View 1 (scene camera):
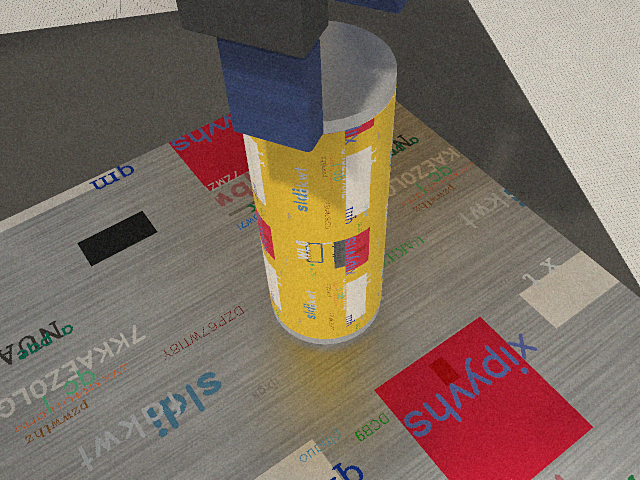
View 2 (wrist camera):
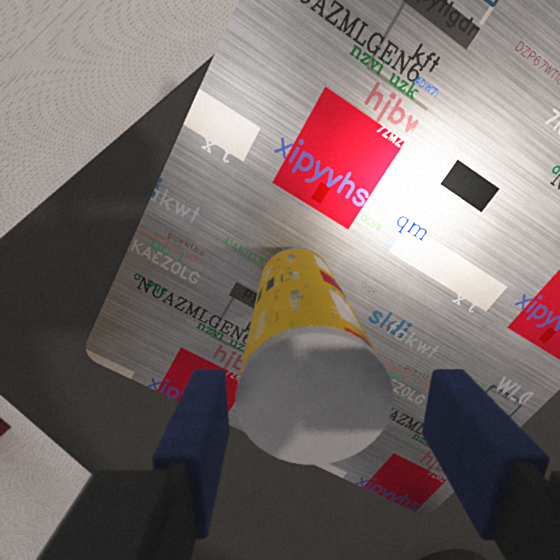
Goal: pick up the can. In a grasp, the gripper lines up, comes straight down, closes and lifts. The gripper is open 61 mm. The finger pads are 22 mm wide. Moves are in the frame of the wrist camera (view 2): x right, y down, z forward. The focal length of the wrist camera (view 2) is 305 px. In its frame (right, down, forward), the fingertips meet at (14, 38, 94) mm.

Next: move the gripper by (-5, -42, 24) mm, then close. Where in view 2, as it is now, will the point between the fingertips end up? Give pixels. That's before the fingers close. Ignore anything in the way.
(304, 269)

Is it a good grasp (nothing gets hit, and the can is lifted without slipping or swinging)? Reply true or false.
false

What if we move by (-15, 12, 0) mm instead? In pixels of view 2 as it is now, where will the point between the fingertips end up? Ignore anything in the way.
(276, 440)

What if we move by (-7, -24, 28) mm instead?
(299, 313)
